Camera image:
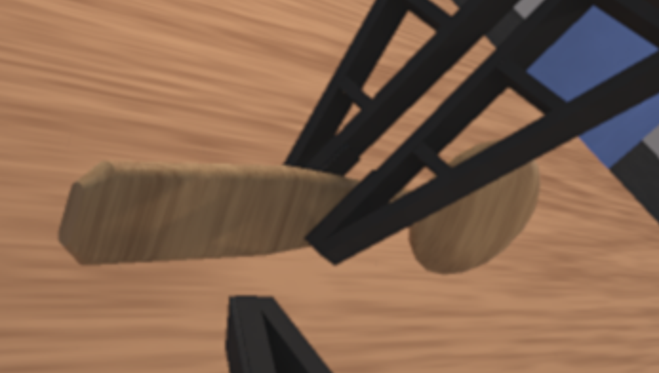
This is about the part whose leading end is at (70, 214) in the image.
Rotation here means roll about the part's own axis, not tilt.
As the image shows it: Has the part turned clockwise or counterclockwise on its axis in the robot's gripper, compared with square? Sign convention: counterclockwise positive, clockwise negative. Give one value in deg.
15
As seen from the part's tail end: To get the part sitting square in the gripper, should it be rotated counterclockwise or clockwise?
Counterclockwise
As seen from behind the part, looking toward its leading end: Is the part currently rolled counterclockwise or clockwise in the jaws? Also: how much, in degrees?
Clockwise, 15 deg
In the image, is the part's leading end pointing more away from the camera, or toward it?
Toward
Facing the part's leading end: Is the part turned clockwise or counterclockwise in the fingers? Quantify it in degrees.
Counterclockwise, 15 deg
